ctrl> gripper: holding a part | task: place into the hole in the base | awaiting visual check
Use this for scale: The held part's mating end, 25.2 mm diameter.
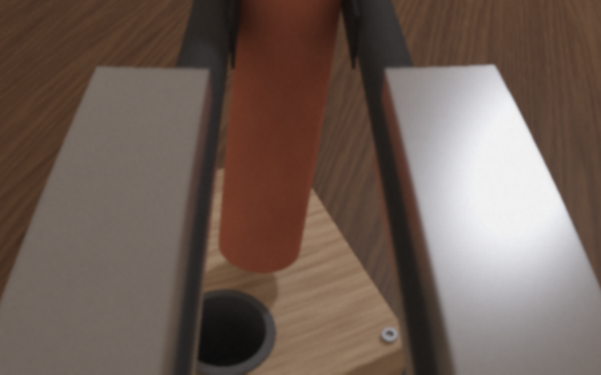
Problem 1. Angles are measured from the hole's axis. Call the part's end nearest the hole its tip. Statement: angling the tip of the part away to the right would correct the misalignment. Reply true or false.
true
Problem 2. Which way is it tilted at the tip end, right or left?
left
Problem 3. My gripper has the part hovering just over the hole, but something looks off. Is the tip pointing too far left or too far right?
Too far left.
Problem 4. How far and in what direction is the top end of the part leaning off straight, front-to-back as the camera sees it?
10.9° away from the camera
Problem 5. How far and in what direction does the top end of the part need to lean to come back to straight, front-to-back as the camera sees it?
10.9° toward the camera
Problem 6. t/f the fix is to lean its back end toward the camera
true
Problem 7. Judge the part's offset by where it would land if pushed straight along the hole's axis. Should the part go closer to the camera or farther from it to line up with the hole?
Closer
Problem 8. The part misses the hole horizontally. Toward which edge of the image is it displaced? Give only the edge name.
right
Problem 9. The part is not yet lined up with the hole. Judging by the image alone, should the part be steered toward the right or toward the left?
Toward the left
